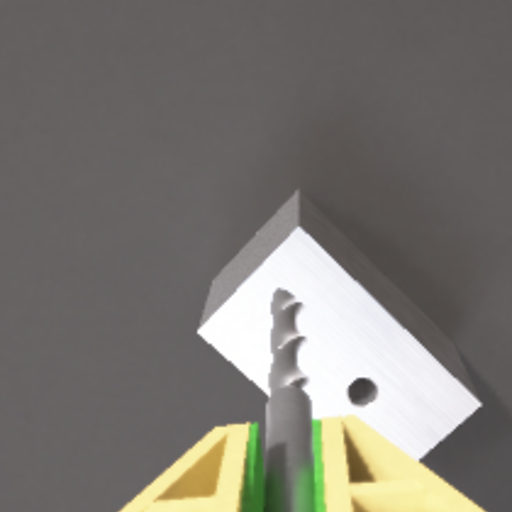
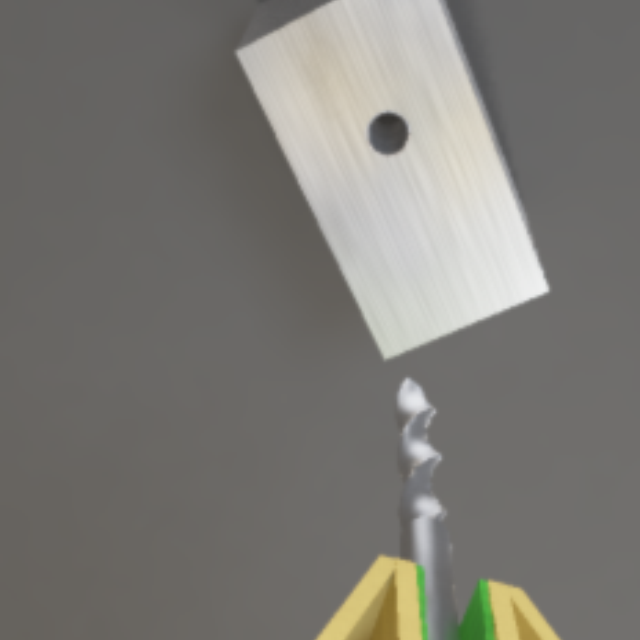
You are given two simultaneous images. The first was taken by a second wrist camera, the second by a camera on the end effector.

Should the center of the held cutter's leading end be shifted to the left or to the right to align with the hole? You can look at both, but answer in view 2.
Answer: Left
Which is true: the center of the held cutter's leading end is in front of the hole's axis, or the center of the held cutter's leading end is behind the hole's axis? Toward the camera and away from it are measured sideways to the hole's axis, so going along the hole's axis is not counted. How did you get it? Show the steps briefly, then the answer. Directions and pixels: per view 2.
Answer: View 2: leading end at (414, 396), hole at (388, 134)
View 1: leading end at (288, 300), hole at (362, 392)
Let g be the gap along the axis, d the offset away from view 2's camera, and s the offset to the right in view 2
s ≈ 2.7 mm
In view 2 it looks 38.4 mm out along the axis: 0.25 g + 0.97 d - 0.03 s = 38.4
In view 1 it looks -18.6 mm out along the axis: 0.39 g - 0.9 d + 0.21 s = -18.6
Solving: g = 26.6 mm, d = 32.8 mm
Answer: Behind
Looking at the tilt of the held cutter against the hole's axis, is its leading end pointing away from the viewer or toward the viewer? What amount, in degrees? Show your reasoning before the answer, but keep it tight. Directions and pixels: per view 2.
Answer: If it were straight, the held cutter would be seen about 27° from end-on
It's seen about 24° from end-on
Its back end leans 27 - 24 = 3° toward the viewer, so its leading end points away from the viewer
Answer: Away, 3°
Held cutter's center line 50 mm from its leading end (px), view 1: (290, 428)
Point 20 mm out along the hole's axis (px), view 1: (369, 431)
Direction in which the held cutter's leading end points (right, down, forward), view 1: [-0.01, -0.49, 0.87]
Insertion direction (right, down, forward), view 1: [0.00, -0.45, 0.89]
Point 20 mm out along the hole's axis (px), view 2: (388, 171)
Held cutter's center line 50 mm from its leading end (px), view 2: (426, 566)
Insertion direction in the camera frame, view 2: [0.03, -0.59, 0.80]
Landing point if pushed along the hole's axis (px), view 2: (411, 327)
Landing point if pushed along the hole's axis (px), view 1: (289, 262)
